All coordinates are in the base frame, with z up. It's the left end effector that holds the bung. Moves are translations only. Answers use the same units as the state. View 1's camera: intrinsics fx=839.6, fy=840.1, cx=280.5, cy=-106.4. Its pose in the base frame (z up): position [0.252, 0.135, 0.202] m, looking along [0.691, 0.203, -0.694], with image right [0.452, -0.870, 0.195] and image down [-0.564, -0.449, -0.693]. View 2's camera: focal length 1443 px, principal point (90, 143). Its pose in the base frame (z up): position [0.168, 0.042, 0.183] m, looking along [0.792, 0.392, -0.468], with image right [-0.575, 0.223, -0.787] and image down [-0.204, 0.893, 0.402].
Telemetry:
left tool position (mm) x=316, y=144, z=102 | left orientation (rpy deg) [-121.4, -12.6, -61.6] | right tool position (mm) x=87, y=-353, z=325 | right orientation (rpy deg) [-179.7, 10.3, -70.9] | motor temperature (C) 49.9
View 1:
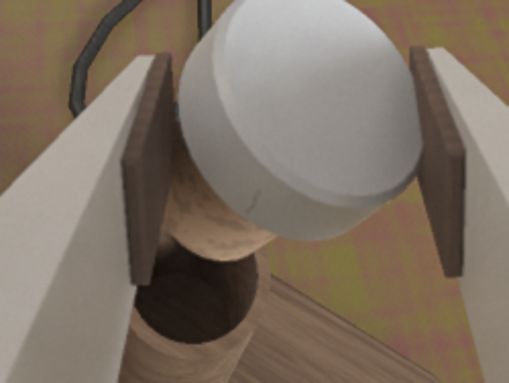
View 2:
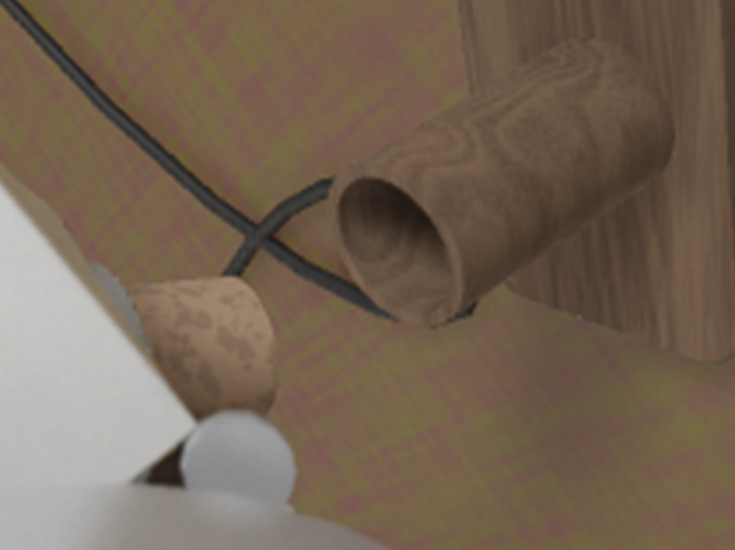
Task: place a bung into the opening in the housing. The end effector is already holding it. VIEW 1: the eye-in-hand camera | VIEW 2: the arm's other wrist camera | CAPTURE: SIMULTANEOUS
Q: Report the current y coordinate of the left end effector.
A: 144
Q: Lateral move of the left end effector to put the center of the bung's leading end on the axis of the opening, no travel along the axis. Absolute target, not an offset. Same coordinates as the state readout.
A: x=316, y=143, z=102
